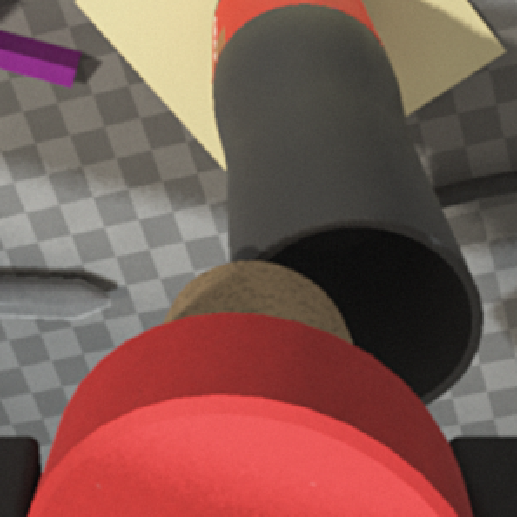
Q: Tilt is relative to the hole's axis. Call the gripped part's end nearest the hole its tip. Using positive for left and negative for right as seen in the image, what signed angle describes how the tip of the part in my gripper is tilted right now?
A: -3°

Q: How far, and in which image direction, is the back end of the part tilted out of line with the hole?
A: 3° to the left

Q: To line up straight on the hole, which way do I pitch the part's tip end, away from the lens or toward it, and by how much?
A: Toward the lens, 8°

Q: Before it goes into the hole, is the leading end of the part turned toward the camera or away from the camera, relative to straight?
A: away

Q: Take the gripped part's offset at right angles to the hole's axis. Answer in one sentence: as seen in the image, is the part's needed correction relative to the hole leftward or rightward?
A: Its needed correction is rightward.

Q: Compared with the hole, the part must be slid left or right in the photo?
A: Right

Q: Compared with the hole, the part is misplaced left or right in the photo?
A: Left
